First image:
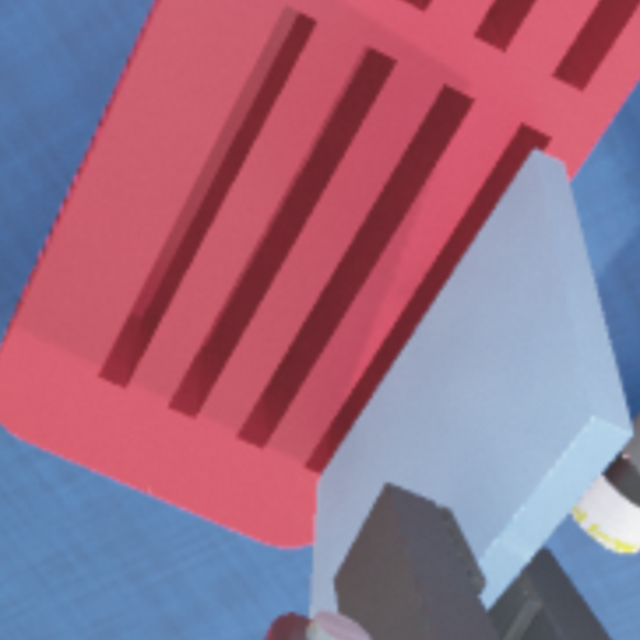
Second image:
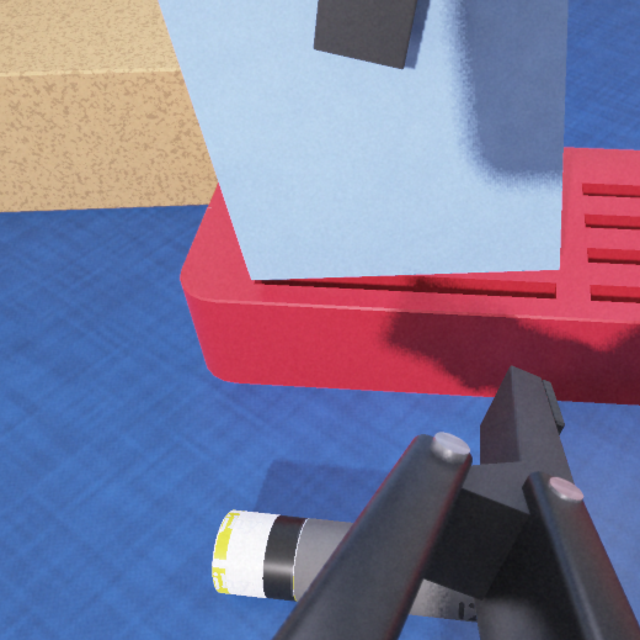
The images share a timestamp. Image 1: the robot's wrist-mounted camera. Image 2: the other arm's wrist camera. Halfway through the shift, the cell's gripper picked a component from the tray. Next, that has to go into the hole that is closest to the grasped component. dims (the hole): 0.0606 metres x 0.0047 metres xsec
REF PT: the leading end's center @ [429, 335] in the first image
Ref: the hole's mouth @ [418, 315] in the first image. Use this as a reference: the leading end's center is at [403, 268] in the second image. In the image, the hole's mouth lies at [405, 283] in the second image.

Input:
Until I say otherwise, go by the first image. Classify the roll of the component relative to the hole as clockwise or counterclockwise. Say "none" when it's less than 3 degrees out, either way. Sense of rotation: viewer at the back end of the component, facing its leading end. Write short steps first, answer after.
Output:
Across its leading end, its midline runs from [415, 329] to [442, 341]
Matched to the hole, that would run from [415, 329] to [442, 342]
So it's rolled about 1° counterclockwise
Answer: none

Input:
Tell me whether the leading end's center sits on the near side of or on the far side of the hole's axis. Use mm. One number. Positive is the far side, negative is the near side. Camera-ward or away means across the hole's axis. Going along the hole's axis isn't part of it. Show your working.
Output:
The first image: leading end at [429, 335], hole at [418, 315]
The second image: leading end at [403, 268], hole at [405, 283]
Let g be the gap along the axis, d the offset away from the first image's camera, and s the offset to the right in the first image
s ≈ 1.1 mm
In the first image it looks 3.1 mm out along the axis: 0.45 g + 0.89 d - 0.01 s = 3.1
In the second image it looks 2.9 mm out along the axis: 0.74 g - 0.35 d - 0.57 s = 2.9
Solving: g = 5.2 mm, d = 0.9 mm
Answer: +0.9

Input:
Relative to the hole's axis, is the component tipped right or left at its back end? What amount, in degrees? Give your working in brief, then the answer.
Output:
Leading end at [429, 335]
30 mm back along its center line: [436, 465]
If it were straight, that would be at [448, 450]
The difference has a component of 14.4 px left
At about 8.48 px/mm, that's 14.4 / 8.48 = 1.7 mm
Its back end leans asin(1.7 / 30) = 3° that way, so its leading end points right
Answer: 3 degrees left

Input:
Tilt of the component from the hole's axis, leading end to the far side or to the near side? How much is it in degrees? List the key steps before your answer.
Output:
Leading end at [429, 335]
30 mm back along its center line: [436, 465]
If it were straight, that would be at [448, 450]
The difference has a component of 13.9 px to the far side
At about 6.94 px/mm, that's 13.9 / 6.94 = 2.0 mm
Its back end leans asin(2.0 / 30) = 4° that way, so its leading end points to the near side
Answer: 4 degrees to the near side
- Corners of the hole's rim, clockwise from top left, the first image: [521, 122], [553, 137], [330, 479], [302, 467]
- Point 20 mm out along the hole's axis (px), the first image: [429, 384]
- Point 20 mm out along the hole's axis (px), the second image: [402, 201]
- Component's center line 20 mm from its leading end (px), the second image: [390, 182]
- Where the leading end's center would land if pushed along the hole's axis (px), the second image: [404, 288]
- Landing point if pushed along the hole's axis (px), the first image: [426, 319]

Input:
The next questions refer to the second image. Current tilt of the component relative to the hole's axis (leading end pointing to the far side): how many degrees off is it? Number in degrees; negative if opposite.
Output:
-1

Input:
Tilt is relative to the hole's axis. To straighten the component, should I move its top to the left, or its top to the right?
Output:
Top to the right
